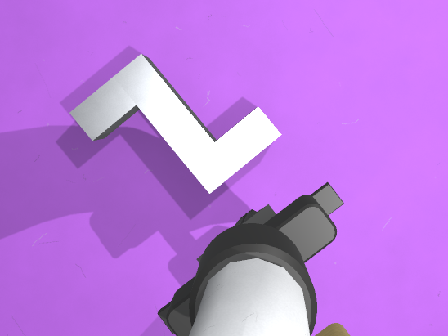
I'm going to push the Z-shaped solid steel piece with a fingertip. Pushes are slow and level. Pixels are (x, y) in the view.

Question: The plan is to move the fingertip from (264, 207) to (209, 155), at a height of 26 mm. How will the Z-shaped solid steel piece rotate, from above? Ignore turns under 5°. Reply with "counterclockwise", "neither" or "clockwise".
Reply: neither
